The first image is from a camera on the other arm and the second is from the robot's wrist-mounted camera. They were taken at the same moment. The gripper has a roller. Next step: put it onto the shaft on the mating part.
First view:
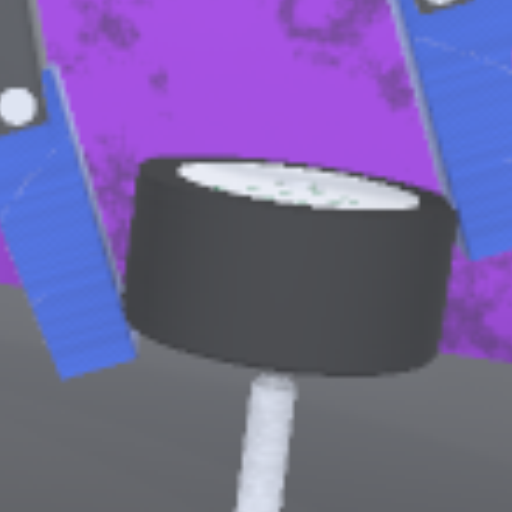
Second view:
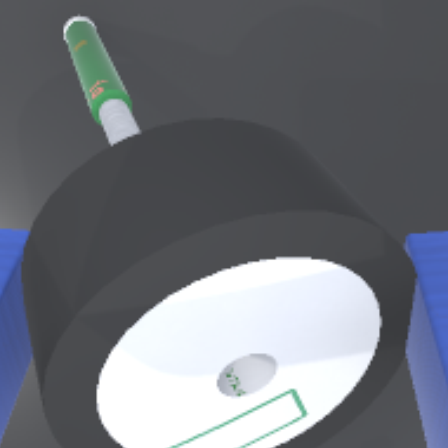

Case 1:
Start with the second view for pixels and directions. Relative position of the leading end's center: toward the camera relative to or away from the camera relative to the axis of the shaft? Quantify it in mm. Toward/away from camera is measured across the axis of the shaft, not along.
2 mm toward
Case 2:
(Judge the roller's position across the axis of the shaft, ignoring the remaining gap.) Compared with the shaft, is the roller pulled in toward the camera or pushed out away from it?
Pulled in
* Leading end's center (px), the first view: (279, 334)
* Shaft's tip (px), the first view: (275, 375)
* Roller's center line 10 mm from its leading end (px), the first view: (289, 258)
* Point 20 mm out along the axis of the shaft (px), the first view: (294, 221)
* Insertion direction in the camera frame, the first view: [-0.12, 0.99, 0.05]
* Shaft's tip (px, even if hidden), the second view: (178, 251)
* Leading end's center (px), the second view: (188, 264)
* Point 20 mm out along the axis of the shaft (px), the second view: (231, 354)
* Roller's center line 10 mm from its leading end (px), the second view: (215, 316)
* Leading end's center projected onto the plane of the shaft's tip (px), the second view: (177, 241)
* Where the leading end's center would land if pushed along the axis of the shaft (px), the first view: (274, 372)
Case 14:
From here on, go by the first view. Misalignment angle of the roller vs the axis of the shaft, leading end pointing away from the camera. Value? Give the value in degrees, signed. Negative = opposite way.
1
